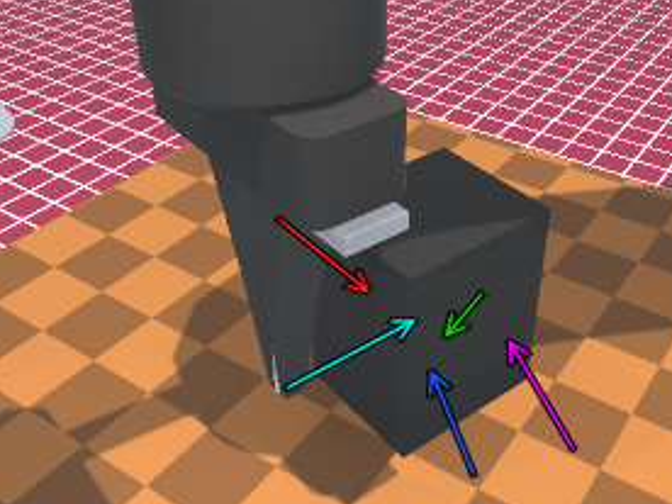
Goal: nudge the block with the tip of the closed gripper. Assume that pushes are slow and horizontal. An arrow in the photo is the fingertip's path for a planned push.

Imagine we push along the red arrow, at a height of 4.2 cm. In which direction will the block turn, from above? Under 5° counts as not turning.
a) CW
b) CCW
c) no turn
b
